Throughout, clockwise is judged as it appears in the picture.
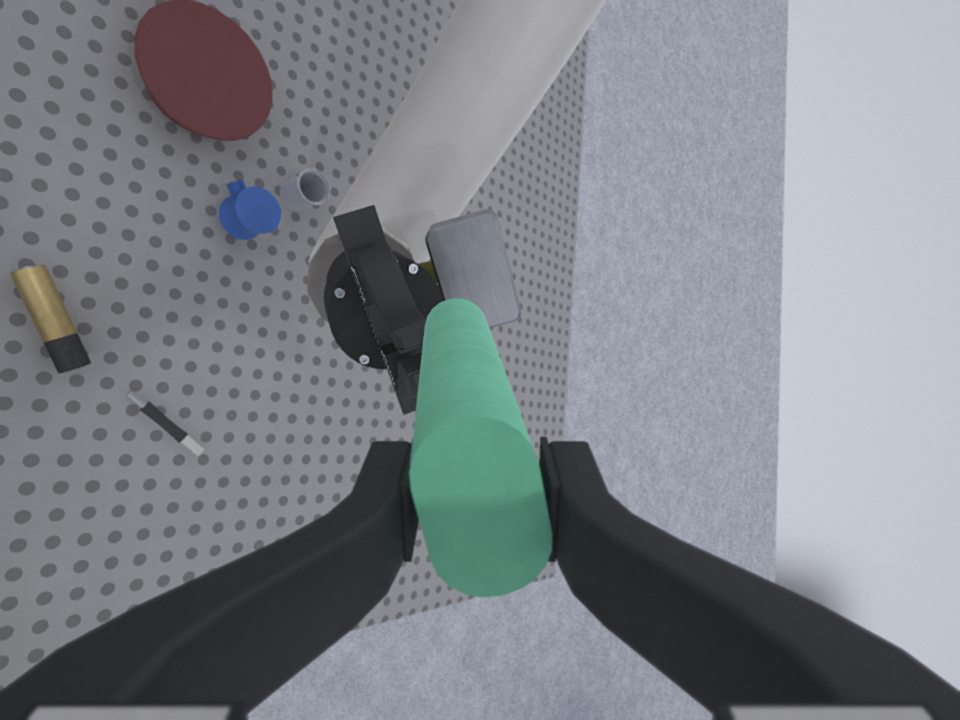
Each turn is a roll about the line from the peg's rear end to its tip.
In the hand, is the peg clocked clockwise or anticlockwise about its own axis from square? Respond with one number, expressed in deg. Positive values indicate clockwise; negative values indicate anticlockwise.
-11
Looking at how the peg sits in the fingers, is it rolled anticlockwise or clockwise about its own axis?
Anticlockwise
